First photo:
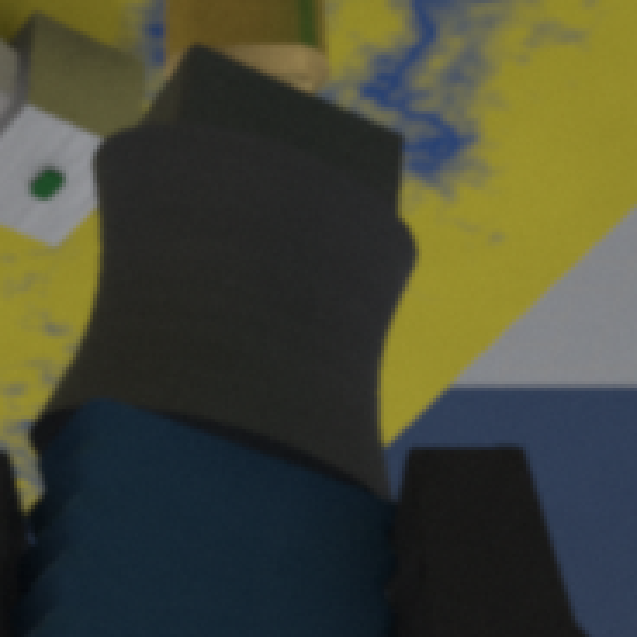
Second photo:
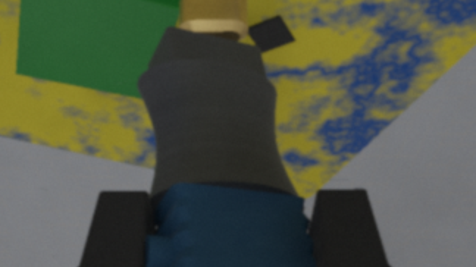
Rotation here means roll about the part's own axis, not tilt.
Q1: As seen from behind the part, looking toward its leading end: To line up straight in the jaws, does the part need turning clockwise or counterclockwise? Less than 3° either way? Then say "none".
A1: Counterclockwise
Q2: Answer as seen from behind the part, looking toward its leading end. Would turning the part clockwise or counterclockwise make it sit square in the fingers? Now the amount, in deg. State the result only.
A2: Counterclockwise, 26°
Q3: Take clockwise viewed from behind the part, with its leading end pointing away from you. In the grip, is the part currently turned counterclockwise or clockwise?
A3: Clockwise
